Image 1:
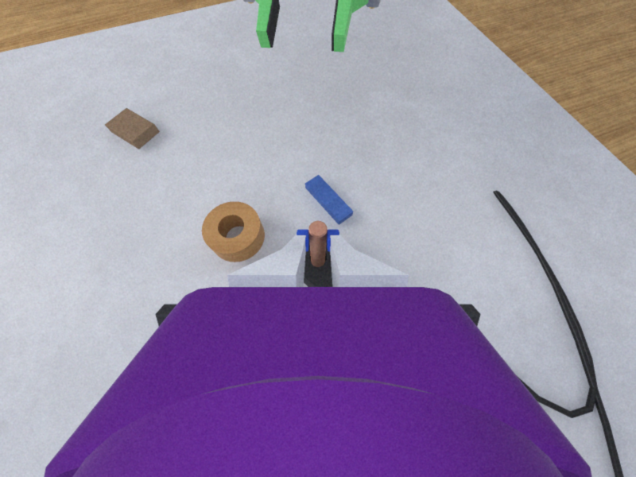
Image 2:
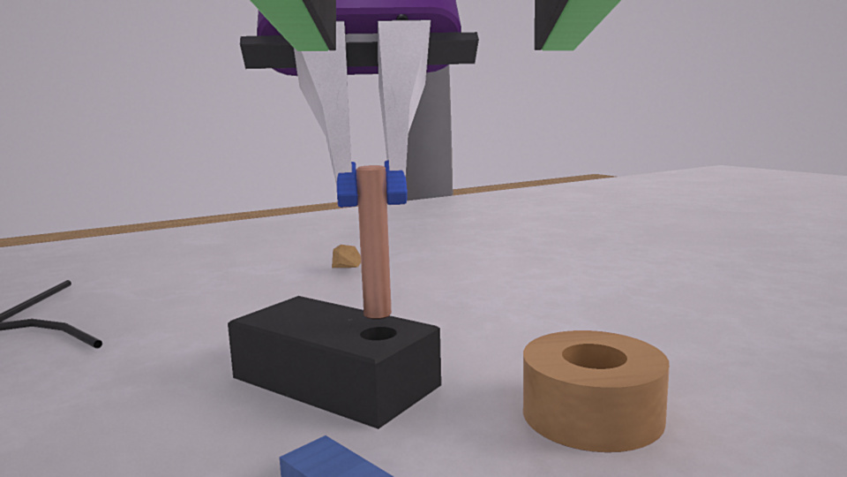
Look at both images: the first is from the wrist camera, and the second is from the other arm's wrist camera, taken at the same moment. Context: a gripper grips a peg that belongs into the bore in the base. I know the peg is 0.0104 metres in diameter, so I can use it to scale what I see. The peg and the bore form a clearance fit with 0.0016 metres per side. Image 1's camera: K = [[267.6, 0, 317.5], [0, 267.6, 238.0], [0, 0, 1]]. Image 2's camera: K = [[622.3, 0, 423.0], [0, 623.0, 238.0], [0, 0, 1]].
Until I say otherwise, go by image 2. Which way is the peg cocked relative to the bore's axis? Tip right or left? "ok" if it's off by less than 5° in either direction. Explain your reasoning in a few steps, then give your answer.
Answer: Tip at (377, 315)
50 mm back along its center line: (371, 181)
If it were straight, that would be at (371, 181)
The difference has a component of 0.0 px right
At about 2.83 px/mm, that's 0.0 / 2.83 = 0.0 mm
Its top leans asin(0.0 / 50) = 0° that way
Final answer: ok
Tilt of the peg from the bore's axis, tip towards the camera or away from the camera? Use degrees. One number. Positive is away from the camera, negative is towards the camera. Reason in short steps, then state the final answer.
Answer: If it were straight, the peg would be seen about 71° from end-on
It's seen about 71° from end-on
Its top leans 71 - 71 = 0°
Final answer: 0
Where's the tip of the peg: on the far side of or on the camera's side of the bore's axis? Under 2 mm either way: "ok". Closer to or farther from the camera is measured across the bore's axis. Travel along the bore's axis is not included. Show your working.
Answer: Image 2: tip at (377, 315), bore at (378, 333)
Image 1: tip at (317, 260), bore at (318, 256)
Let g be the gap along the axis, d the offset away from image 2's camera, and s the offset to the right in image 2
s ≈ 0.0 mm
In image 2 it looks 6.7 mm out along the axis: 0.93 g + 0.36 d = 6.7
In image 1 it looks -2.9 mm out along the axis: 0.34 g - 0.94 d + 0.02 s = -2.9
Solving: g = 5.3 mm, d = 5.0 mm
Final answer: Far side
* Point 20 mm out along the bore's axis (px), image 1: (318, 247)
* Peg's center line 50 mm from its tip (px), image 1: (317, 232)
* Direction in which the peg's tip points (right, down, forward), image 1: [0.00, 0.40, 0.92]
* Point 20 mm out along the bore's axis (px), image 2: (376, 280)
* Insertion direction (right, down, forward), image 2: [0.03, 0.98, 0.22]
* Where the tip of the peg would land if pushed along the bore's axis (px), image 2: (378, 328)
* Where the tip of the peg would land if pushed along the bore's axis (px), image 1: (317, 262)
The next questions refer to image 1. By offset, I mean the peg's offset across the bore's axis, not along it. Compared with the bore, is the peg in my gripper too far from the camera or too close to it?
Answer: It's too close to the camera.
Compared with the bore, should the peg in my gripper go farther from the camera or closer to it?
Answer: It should go farther from the camera.
